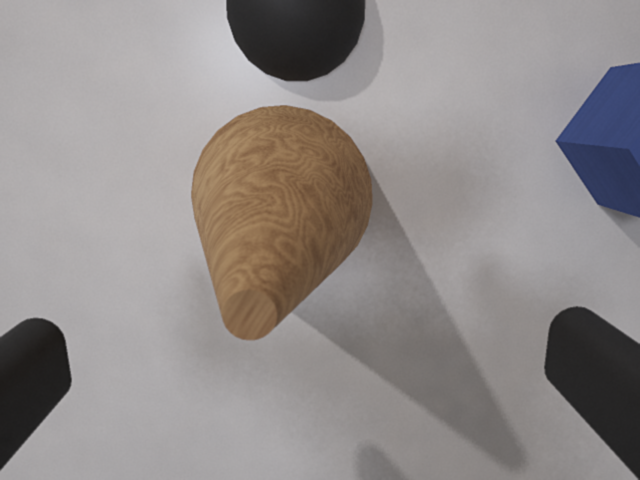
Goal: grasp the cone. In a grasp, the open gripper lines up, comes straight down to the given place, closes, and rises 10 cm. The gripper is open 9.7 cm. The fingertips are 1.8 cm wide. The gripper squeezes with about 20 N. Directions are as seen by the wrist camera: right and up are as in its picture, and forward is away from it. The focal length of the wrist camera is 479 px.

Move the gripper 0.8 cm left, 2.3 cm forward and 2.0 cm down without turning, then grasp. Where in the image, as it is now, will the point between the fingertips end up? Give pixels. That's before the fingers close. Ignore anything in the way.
[280, 411]

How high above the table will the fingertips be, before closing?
8.2 cm

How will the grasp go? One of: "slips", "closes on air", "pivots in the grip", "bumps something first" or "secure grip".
closes on air

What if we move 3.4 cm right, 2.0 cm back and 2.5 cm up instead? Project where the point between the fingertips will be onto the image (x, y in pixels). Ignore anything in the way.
[518, 228]

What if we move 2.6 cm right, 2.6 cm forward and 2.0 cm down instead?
[412, 405]

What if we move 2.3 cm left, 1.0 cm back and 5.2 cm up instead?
[183, 83]
